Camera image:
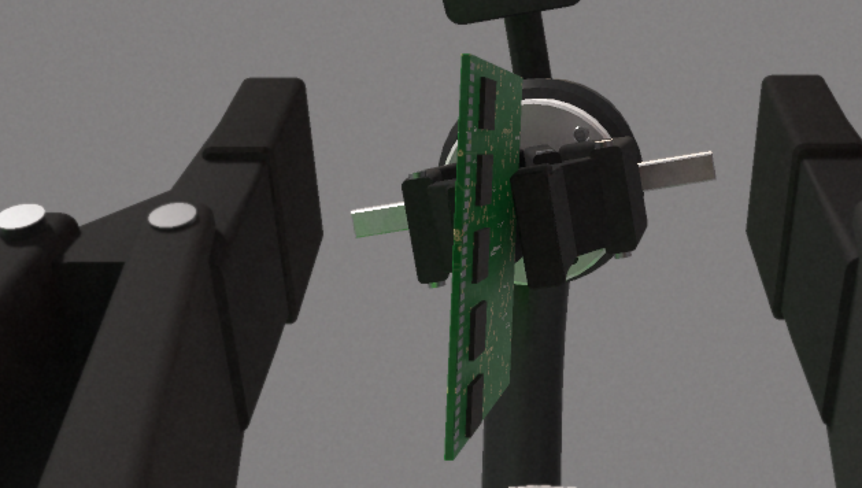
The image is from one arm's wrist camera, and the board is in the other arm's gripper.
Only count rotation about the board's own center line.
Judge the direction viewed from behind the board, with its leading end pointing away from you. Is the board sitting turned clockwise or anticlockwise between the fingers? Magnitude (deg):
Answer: anticlockwise, 11.9°

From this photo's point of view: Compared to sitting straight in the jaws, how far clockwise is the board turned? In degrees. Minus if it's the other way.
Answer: 11.9

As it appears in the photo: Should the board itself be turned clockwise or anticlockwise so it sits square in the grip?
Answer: anticlockwise

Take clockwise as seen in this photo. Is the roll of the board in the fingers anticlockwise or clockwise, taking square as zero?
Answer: clockwise
